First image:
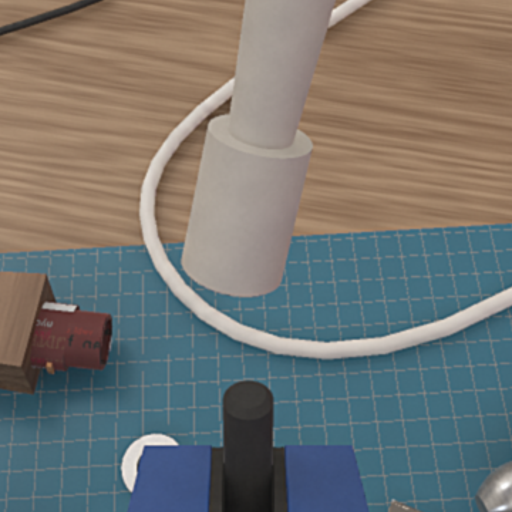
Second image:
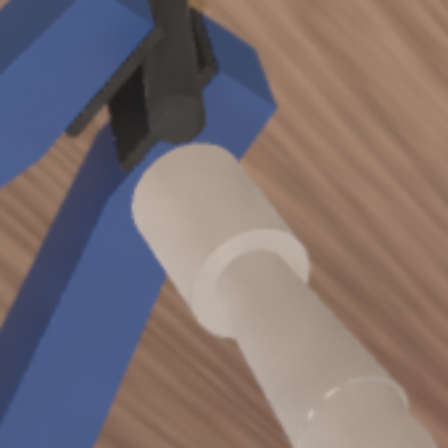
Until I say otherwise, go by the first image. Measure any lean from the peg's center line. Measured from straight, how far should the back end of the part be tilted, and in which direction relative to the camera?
12°, toward the camera
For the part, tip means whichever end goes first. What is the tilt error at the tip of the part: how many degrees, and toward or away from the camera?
12° toward the camera
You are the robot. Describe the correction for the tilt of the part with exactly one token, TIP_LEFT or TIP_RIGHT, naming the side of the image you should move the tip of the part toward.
TIP_RIGHT
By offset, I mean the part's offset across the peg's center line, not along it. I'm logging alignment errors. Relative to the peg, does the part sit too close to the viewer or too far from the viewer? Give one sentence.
It sits too far from the viewer.
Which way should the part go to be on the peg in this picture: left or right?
right
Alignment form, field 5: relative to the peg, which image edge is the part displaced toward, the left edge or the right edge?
Left edge
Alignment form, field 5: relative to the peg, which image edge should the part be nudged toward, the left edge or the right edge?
Right edge
